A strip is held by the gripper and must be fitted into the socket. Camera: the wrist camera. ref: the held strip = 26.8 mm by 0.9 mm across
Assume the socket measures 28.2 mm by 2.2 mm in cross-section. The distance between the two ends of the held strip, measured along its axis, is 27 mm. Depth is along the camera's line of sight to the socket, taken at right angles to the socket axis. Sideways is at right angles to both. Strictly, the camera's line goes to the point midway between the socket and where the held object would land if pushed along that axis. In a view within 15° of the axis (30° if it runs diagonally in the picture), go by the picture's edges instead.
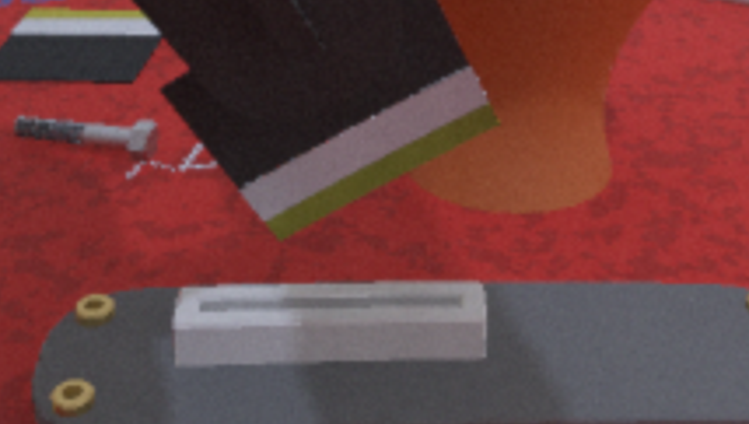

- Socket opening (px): [330, 300]
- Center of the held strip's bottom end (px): [387, 179]
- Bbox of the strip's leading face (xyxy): [281, 120, 497, 239]
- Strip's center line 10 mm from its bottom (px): [351, 125]
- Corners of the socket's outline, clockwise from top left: [200, 298], [460, 293], [461, 304], [198, 310]
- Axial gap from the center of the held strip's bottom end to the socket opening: 9 mm
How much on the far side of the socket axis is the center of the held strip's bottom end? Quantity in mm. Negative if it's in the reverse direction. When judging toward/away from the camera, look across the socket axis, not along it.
+10
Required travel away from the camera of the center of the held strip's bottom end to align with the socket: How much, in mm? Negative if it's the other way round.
-10
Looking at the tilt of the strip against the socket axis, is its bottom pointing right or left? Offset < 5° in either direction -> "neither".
Right
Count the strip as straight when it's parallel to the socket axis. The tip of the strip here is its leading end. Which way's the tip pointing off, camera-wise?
Away from the camera.
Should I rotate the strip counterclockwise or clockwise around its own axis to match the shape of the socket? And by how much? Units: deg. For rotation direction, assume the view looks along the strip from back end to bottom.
Clockwise, 10.2°
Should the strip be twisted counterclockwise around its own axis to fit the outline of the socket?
No
